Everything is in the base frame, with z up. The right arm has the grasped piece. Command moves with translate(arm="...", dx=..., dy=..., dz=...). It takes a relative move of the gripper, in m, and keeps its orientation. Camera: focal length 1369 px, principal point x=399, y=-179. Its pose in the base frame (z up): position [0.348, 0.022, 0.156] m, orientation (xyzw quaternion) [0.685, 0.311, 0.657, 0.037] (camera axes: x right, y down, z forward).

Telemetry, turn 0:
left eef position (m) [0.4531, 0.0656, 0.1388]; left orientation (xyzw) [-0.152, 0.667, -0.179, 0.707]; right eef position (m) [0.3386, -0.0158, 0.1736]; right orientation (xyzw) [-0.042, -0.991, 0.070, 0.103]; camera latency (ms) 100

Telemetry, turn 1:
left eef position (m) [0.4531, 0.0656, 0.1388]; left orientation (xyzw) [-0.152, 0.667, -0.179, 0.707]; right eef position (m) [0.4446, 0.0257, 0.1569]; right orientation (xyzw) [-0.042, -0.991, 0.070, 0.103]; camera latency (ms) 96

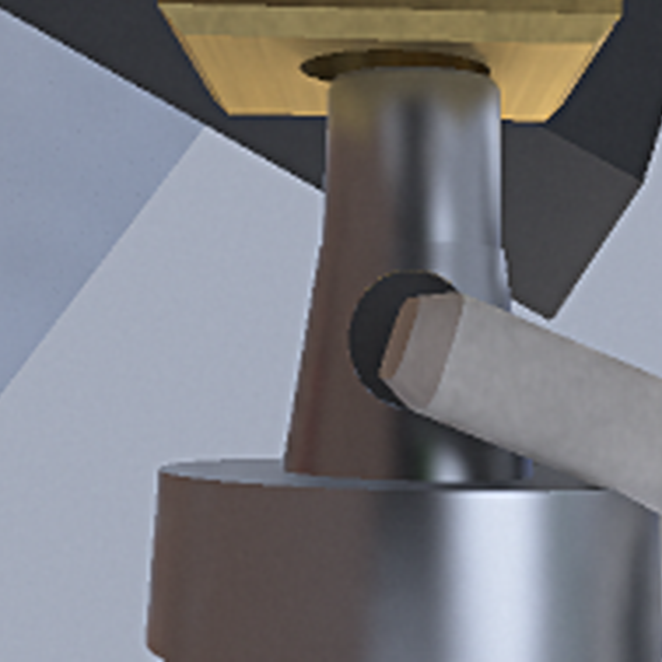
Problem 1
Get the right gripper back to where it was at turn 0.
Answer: translate(arm="right", dx=-0.1060, dy=-0.0415, dz=0.0167)
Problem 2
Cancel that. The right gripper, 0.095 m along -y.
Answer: translate(arm="right", dx=0.0000, dy=-0.0950, dz=0.0000)
